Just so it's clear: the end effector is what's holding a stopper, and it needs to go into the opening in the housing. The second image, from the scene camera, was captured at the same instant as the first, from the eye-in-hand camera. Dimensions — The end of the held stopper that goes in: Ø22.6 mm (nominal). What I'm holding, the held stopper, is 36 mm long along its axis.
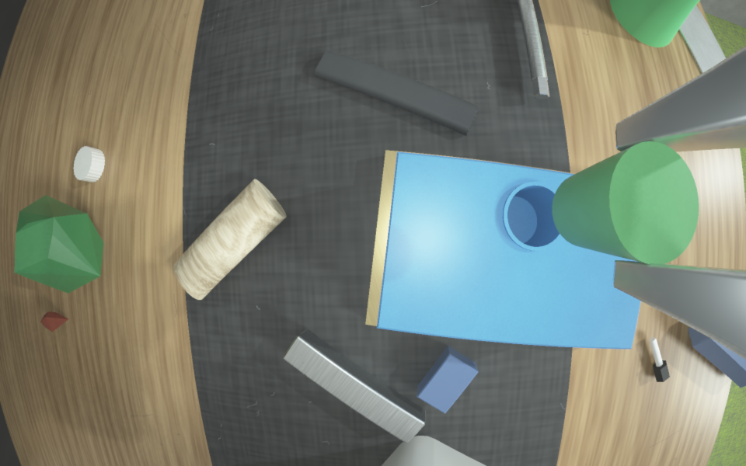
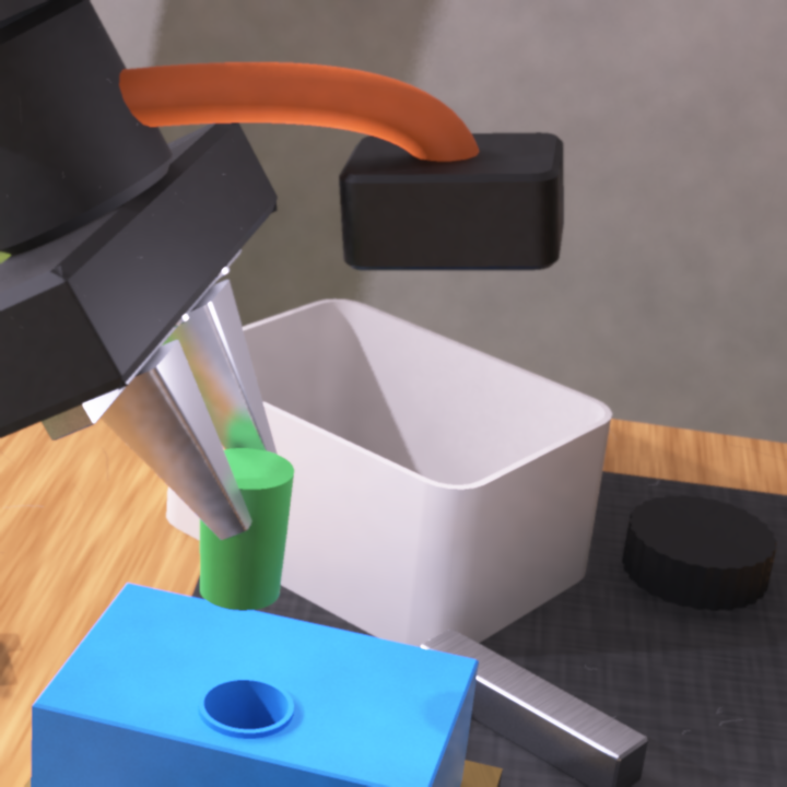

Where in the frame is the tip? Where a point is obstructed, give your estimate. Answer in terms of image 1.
(584,210)
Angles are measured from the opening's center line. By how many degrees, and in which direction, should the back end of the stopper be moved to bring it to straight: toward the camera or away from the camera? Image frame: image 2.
2°, toward the camera
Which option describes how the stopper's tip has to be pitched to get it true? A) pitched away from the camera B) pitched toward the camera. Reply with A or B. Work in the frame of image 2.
A
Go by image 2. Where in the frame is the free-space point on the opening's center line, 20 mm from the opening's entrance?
(251,641)
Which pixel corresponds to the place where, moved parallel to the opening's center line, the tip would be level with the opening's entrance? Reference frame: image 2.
(231,700)
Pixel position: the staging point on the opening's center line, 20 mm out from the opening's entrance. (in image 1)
(554,212)
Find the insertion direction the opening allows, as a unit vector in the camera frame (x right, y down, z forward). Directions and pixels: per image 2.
[-0.10, 0.90, 0.42]
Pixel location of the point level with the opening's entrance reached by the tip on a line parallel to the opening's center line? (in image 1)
(546,217)
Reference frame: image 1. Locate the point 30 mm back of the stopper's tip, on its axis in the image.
(643,204)
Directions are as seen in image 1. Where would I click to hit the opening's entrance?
(536,215)
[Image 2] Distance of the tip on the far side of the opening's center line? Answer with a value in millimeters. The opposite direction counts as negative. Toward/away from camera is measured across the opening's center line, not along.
1.2
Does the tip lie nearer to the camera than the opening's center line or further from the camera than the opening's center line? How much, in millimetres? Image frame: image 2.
Further, 1.2 mm
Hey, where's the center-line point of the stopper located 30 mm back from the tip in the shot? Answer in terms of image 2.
(246,488)
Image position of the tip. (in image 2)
(239,590)
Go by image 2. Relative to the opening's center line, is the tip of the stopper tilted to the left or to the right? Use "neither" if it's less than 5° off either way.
neither
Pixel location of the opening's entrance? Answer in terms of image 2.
(246,704)
